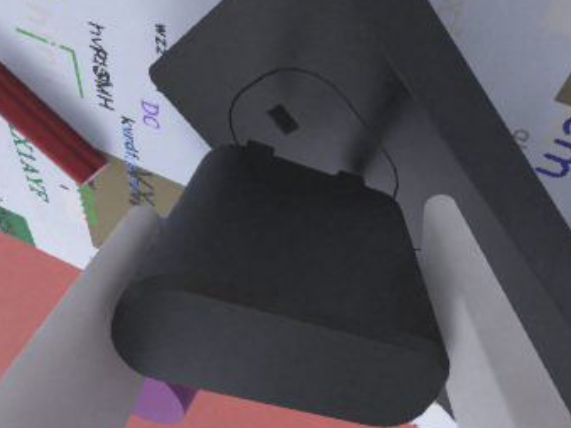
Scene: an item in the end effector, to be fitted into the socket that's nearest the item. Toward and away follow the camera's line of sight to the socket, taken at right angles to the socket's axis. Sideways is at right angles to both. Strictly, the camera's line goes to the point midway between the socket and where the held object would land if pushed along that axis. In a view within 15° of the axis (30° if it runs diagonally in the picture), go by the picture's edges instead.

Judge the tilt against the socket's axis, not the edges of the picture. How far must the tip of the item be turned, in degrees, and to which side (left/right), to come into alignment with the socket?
13 degrees, right
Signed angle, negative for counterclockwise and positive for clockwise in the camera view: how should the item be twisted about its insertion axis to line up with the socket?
31°
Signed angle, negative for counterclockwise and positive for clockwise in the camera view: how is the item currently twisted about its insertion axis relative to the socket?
-31°
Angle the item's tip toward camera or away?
toward
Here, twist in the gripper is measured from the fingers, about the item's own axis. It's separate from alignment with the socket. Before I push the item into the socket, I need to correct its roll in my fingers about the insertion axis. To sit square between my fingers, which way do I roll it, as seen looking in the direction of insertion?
Counterclockwise
